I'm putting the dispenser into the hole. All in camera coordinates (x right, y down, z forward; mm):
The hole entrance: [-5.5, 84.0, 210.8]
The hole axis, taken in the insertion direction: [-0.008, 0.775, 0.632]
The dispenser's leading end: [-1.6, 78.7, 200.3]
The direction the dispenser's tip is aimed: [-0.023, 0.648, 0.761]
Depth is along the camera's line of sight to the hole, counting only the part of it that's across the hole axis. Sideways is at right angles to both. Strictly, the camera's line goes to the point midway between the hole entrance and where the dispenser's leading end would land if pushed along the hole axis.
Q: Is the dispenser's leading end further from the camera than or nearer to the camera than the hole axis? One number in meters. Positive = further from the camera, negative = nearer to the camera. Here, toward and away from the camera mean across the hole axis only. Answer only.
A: -0.0049
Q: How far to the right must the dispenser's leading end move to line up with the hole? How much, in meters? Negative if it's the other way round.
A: -0.0037
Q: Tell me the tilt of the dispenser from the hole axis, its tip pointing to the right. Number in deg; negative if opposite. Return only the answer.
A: -1
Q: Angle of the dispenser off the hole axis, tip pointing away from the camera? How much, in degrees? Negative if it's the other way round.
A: 10
